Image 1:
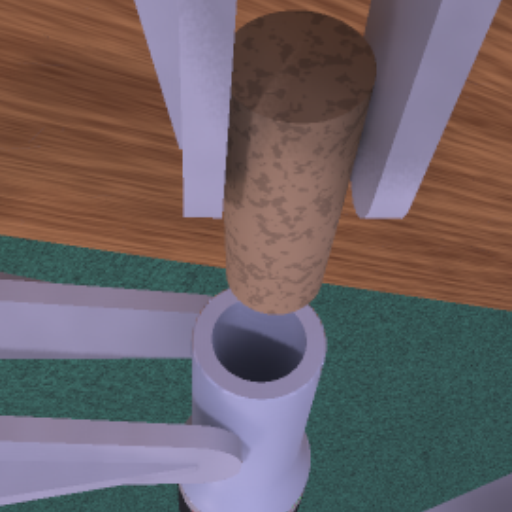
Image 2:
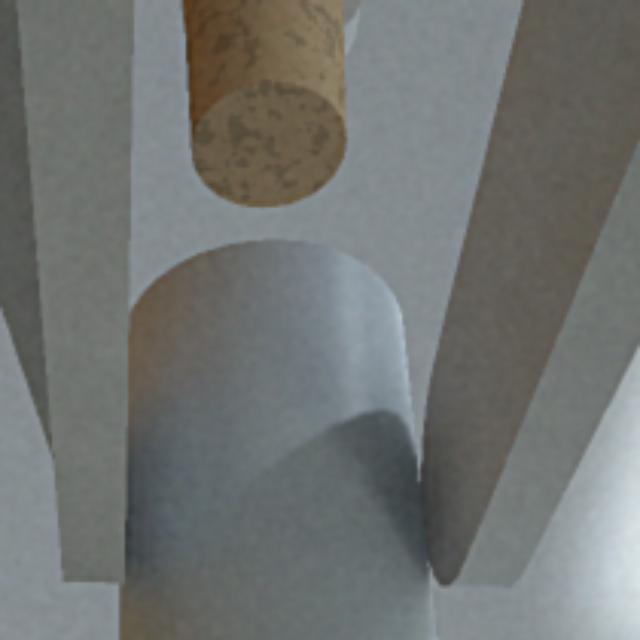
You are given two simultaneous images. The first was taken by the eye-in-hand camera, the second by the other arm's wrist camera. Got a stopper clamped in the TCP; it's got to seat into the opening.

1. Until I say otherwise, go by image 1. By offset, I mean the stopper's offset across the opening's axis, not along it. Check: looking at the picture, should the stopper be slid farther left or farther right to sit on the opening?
Farther left
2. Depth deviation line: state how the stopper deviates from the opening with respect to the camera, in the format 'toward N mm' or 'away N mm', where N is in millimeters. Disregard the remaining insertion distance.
toward 1.4 mm
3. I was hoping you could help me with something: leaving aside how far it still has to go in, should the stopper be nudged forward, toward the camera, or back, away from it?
back
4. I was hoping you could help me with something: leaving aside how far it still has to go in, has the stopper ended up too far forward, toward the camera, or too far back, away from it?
forward
